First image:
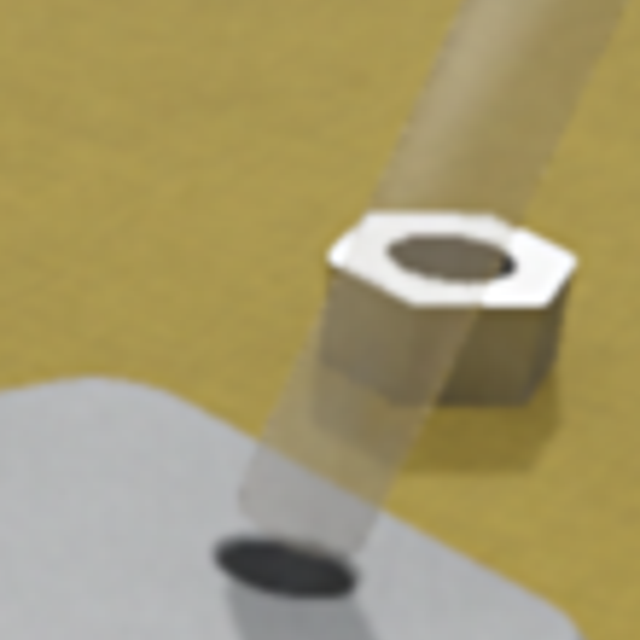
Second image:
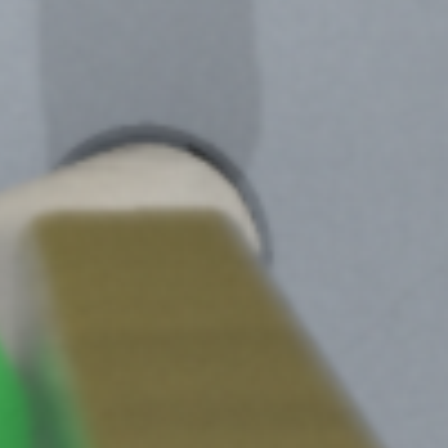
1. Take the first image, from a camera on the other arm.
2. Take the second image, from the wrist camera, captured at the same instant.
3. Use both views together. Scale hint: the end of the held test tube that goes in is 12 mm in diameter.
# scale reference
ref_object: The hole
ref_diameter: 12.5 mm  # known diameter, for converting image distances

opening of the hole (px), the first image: x=286, y=565
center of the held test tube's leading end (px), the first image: x=296, y=526
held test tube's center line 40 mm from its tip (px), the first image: x=489, y=117
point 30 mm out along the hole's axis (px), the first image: x=354, y=248
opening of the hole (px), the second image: x=148, y=251
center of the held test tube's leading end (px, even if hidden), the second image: x=152, y=257
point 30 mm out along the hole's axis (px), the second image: x=197, y=320
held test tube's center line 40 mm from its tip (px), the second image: x=19, y=341
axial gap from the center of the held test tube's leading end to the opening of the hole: 3.9 mm
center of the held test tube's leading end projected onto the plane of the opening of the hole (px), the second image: x=147, y=249
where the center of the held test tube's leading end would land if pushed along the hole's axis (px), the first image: x=287, y=565
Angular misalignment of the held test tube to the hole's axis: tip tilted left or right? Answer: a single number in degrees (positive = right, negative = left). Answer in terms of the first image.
-12
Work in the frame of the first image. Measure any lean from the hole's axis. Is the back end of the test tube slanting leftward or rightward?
It slants rightward.
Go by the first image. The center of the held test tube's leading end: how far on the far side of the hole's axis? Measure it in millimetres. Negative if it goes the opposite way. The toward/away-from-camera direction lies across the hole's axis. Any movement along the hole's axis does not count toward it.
-0.1
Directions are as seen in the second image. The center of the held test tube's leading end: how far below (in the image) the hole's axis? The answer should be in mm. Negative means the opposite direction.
-0.1
